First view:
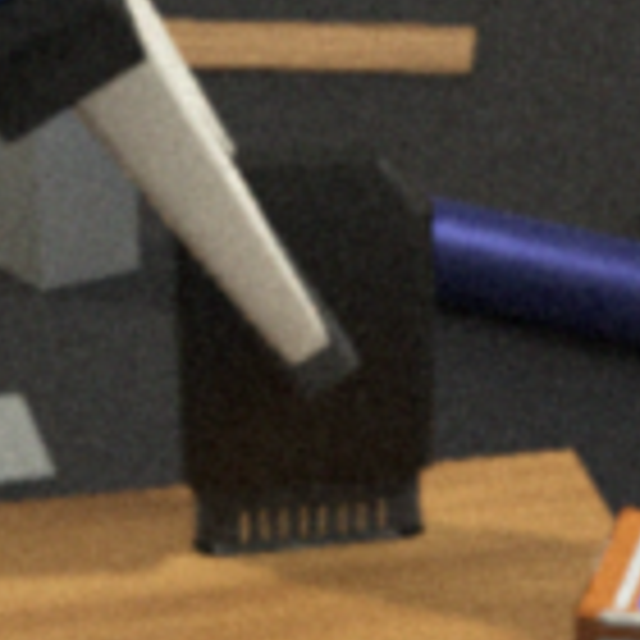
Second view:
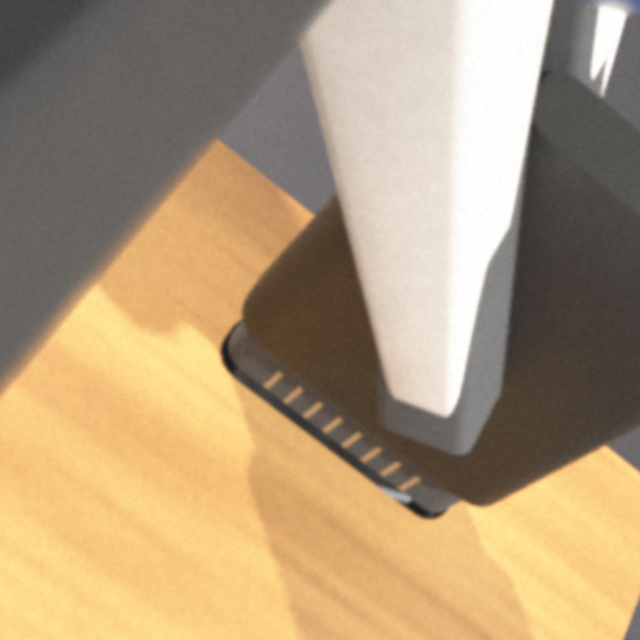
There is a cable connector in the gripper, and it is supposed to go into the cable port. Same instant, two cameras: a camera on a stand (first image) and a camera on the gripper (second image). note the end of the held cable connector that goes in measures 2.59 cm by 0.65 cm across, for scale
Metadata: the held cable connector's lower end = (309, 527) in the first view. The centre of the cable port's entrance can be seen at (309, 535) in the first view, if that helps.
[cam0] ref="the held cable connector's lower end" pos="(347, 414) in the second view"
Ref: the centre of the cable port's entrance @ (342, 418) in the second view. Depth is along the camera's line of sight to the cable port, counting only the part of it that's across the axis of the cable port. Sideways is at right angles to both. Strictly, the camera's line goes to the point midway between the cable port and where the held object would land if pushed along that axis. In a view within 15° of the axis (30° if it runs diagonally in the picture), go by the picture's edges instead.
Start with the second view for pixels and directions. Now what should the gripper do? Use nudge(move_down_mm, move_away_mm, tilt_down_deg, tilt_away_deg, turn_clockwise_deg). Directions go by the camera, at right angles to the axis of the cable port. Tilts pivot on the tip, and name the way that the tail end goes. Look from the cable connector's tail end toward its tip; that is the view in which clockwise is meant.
nudge(0.0, -0.1, 0, 0, 0)
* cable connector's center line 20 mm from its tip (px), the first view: (305, 366)
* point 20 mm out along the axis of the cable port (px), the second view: (448, 336)
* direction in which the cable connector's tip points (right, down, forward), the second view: [-0.47, 0.38, 0.80]
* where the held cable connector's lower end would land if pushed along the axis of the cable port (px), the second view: (342, 417)
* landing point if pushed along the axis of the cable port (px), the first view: (309, 535)
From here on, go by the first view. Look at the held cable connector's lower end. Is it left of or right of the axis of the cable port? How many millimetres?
0 mm
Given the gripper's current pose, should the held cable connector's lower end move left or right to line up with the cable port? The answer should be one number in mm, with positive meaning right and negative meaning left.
0
